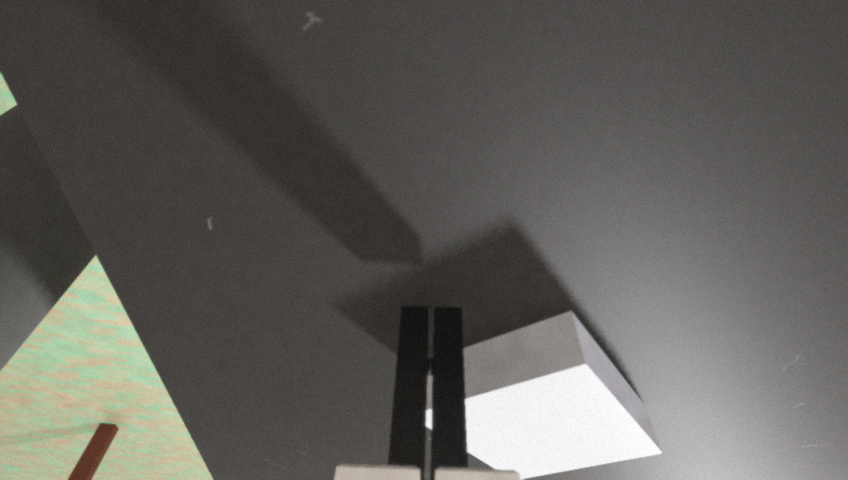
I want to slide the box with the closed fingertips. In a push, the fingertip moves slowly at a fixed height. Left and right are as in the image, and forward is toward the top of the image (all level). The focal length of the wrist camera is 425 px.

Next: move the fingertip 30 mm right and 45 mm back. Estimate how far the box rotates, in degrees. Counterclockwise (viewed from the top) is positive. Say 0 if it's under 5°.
0

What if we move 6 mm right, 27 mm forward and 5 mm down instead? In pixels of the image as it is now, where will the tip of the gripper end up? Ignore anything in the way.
(452, 245)
